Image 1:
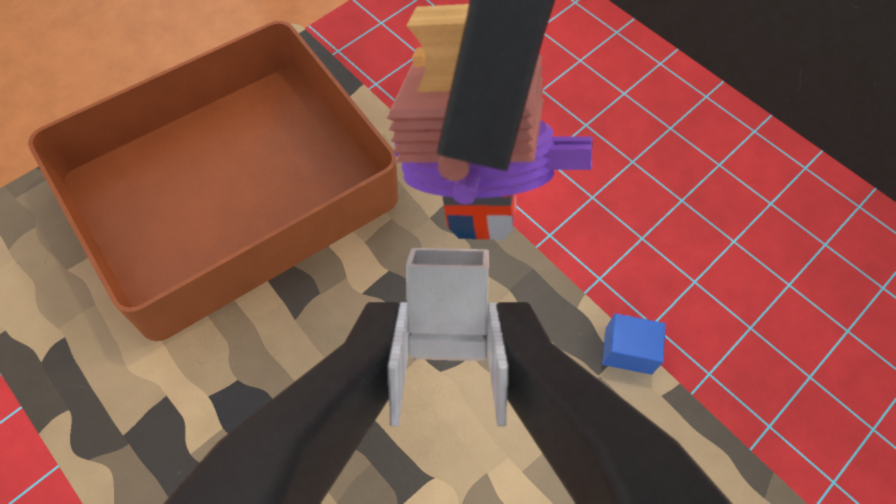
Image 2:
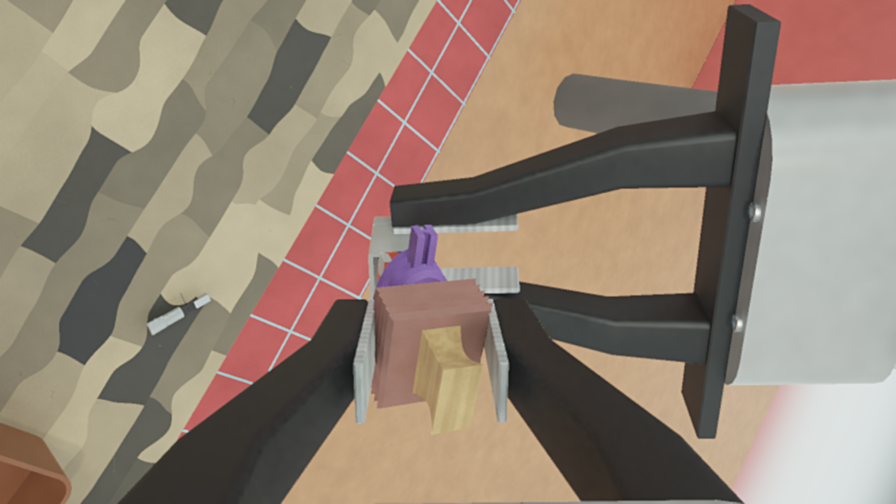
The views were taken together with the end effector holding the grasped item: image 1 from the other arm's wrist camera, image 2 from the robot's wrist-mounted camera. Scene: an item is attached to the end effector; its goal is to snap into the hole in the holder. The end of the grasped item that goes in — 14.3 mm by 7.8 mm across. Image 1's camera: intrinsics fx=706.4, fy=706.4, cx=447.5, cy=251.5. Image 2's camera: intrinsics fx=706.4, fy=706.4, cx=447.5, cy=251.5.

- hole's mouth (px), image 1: (448, 257)
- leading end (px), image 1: (483, 231)
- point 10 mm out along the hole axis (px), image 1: (448, 215)
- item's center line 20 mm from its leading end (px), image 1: (475, 154)
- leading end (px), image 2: (388, 268)
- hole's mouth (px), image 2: (390, 282)
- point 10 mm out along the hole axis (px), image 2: (389, 301)
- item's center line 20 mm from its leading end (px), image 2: (412, 314)
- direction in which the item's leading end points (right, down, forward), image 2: [-0.35, -0.53, 0.77]
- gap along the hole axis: 6.3 mm
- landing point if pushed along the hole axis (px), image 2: (389, 256)
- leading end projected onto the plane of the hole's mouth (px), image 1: (483, 257)

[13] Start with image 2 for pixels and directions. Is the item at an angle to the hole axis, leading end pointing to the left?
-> yes

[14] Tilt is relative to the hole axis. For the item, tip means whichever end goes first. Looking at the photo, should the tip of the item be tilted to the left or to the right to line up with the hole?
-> To the right.

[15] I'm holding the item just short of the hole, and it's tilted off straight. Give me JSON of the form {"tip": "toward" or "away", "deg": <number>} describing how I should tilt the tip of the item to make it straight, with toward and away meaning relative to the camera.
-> {"tip": "away", "deg": 3}

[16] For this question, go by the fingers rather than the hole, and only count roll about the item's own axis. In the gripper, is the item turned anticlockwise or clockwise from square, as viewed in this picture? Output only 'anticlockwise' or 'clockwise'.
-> clockwise

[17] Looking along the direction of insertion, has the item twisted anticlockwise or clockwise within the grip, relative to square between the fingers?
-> clockwise

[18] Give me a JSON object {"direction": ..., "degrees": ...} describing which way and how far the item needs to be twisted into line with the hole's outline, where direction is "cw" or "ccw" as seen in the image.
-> {"direction": "ccw", "degrees": 7}

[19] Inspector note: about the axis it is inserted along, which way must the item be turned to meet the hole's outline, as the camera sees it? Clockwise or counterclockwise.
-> counterclockwise

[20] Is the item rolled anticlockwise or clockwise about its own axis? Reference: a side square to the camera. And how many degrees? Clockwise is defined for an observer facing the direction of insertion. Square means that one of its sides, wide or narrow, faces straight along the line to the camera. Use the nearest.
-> 28° clockwise

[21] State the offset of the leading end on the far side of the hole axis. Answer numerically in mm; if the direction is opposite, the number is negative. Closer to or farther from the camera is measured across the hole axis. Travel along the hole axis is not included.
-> -7.8

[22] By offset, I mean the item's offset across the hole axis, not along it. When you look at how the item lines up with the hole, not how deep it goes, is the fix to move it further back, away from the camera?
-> Yes

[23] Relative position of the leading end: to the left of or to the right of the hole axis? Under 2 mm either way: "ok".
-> ok

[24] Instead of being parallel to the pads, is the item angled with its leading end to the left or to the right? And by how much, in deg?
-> 19° left

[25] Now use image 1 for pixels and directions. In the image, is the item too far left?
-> No

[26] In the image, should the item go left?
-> Yes
